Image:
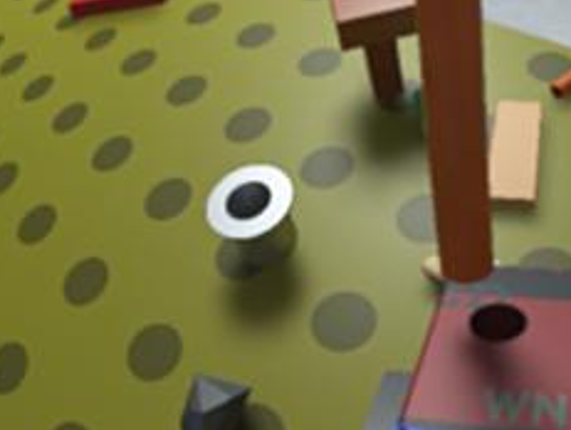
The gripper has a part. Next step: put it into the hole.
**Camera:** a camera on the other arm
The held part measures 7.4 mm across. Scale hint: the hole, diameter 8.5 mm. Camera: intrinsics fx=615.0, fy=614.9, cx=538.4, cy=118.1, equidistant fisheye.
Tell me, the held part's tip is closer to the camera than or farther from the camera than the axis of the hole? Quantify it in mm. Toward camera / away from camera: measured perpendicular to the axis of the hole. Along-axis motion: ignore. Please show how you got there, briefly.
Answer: Tip at (467, 267), hole at (498, 322)
Gap along the axis ≈ 9.4 mm
Pushed straight in, it lands at (469, 319)
Its miss has a component of 3.6 px farther from the camera
Scale that way ≈ 4.62 px/mm
Offset = 3.6 / 4.62 = 0.8 mm
So: Farther, 0.8 mm
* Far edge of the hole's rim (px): (496, 303)
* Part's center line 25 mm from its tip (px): (453, 92)
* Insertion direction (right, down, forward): [-0.02, 0.92, 0.39]
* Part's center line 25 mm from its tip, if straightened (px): (460, 90)
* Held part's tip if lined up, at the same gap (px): (497, 269)
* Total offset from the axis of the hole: 4.1 mm
